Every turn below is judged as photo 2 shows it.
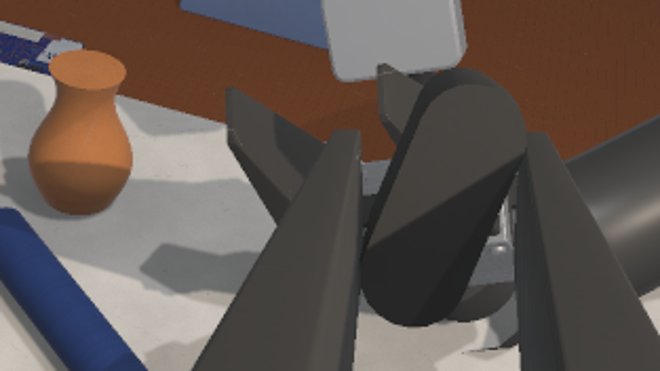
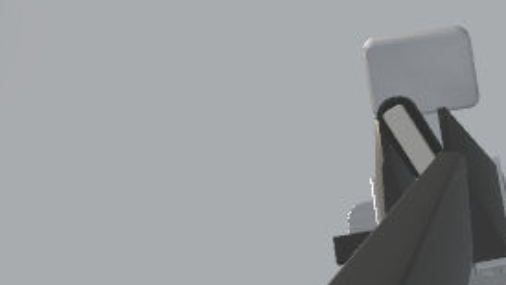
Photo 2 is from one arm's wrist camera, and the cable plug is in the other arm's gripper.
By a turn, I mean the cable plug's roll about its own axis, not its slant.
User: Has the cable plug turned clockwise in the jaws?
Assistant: no

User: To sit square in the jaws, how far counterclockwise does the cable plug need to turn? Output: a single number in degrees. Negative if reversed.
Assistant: -22.0
